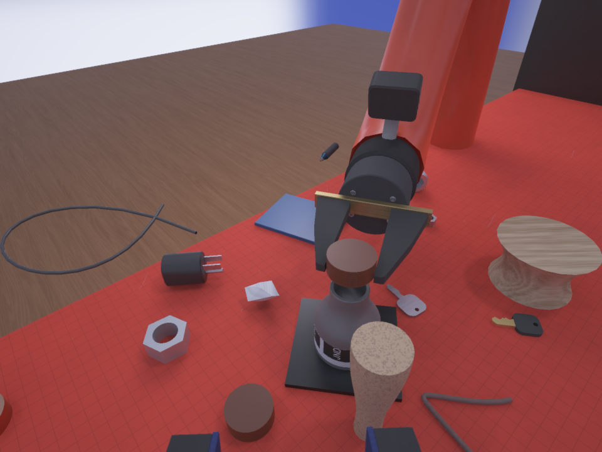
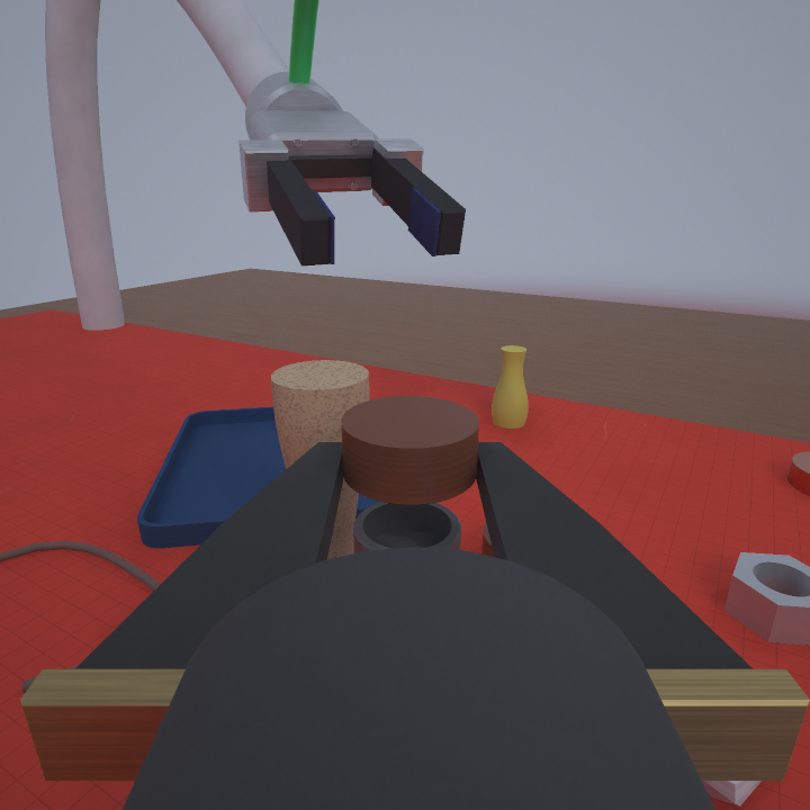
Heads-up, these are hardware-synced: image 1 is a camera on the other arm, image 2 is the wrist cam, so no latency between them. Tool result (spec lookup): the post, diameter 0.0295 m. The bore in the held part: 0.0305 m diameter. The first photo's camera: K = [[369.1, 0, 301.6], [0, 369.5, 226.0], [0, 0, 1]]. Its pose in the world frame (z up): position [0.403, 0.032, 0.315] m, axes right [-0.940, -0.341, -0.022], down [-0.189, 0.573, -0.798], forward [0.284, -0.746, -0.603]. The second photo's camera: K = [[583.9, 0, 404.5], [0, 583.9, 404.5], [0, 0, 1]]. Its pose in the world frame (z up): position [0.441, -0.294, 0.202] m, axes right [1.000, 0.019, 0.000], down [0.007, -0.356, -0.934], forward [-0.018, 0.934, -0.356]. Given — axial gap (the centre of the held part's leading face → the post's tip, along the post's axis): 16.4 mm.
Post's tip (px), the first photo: (349, 287)
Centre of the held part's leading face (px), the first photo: (350, 270)
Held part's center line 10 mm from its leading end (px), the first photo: (351, 259)
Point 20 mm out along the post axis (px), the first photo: (351, 267)
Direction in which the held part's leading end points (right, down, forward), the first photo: [0.03, 0.80, 0.60]
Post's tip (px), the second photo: (407, 523)
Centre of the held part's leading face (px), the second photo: (409, 471)
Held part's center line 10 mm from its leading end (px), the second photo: (410, 436)
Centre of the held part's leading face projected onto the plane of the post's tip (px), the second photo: (409, 525)
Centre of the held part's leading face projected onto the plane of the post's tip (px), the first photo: (349, 286)
